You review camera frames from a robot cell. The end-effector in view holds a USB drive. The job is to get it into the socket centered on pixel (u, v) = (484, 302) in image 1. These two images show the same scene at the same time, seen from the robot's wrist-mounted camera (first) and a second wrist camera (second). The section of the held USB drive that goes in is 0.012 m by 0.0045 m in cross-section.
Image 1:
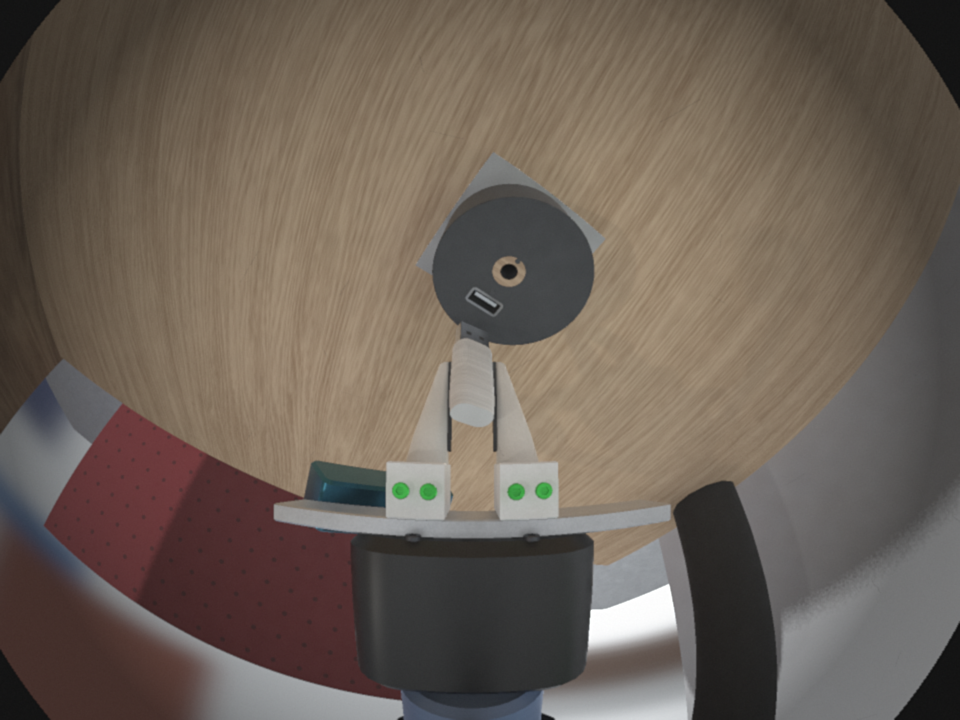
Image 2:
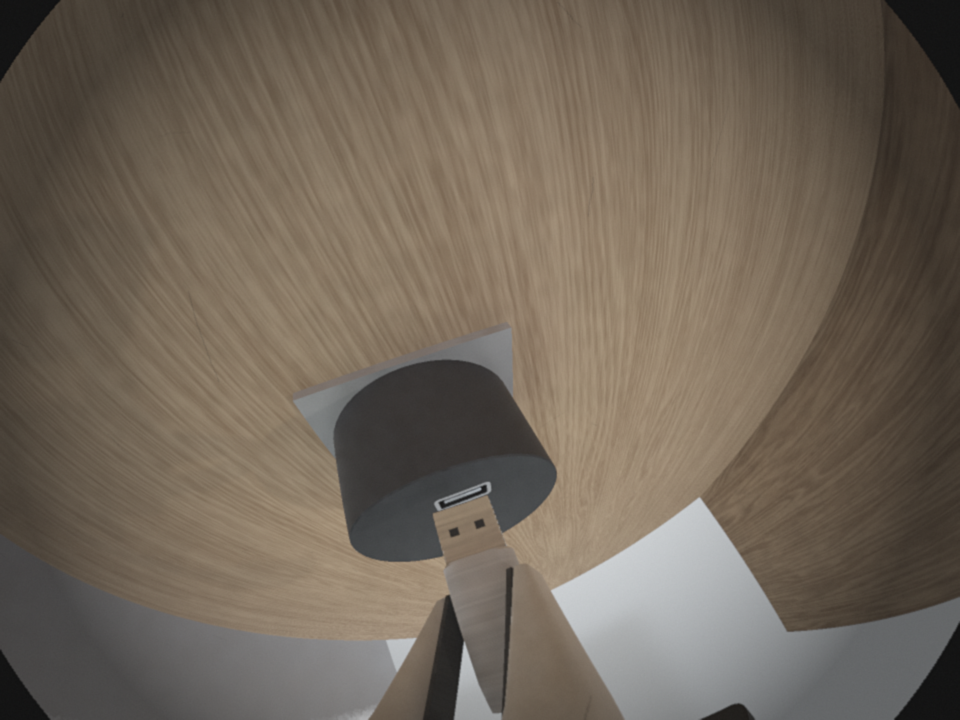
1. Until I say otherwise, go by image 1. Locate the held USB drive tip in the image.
(472, 331)

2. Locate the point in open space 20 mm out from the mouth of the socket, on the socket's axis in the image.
(483, 329)

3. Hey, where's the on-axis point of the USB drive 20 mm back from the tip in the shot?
(472, 365)

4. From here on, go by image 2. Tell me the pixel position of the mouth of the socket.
(463, 496)

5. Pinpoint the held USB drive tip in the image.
(461, 507)

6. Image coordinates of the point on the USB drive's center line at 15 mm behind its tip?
(483, 573)

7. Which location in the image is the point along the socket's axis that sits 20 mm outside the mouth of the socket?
(495, 570)

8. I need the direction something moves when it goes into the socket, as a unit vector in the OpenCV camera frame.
[-0.35, -0.63, 0.69]

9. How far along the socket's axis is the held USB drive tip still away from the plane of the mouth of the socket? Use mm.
6.7 mm

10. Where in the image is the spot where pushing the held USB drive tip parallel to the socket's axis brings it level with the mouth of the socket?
(451, 481)

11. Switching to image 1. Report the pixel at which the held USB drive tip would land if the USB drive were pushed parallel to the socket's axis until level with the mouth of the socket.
(473, 322)

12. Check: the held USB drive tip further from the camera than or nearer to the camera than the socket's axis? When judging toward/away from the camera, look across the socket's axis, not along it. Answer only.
Further

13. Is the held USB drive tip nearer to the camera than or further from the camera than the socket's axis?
Further

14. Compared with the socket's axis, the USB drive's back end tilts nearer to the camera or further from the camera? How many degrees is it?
4 deg further

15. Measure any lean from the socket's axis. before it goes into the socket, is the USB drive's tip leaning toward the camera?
yes

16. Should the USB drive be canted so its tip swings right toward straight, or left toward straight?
Right

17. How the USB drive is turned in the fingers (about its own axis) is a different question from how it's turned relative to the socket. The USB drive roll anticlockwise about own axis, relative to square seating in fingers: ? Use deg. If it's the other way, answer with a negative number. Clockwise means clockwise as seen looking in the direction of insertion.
-28

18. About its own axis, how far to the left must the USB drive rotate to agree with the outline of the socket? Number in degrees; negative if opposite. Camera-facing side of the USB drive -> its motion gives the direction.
-6

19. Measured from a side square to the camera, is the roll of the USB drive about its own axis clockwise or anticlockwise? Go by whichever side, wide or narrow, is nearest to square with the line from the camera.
Clockwise

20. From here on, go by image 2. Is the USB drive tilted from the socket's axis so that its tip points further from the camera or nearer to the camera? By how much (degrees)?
2 deg further

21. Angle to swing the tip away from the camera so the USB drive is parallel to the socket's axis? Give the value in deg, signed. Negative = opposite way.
-2
